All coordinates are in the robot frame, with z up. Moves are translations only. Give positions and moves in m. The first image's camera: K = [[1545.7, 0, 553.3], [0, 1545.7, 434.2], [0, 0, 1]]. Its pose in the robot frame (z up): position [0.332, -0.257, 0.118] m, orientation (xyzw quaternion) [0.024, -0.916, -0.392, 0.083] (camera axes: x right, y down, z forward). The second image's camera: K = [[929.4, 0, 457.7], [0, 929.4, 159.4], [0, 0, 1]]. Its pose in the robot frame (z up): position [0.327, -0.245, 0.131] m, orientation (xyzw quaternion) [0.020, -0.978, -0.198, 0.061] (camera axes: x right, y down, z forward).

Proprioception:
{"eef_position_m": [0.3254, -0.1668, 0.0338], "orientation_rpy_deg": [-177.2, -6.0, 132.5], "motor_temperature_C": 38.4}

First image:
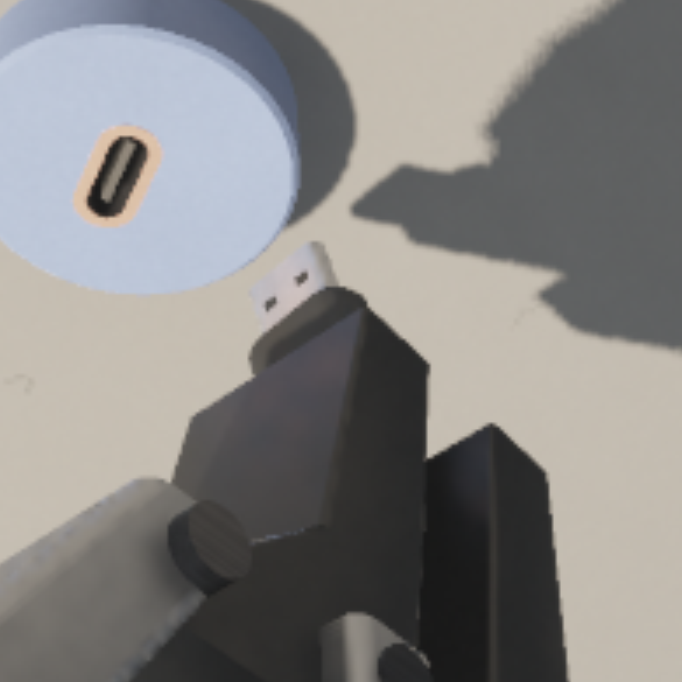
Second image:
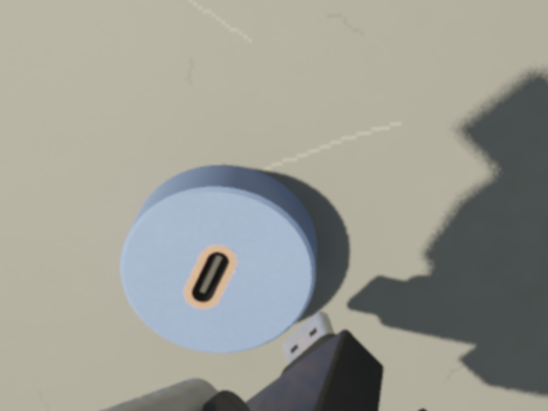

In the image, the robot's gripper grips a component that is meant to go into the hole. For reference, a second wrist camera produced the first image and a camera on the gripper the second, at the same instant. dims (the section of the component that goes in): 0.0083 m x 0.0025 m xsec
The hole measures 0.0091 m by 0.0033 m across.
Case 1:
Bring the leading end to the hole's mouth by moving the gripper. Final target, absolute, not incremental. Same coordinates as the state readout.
[0.3394, -0.1729, 0.0289]
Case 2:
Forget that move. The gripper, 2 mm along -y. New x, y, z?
[0.3254, -0.1688, 0.0338]
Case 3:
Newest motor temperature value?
38.4 C
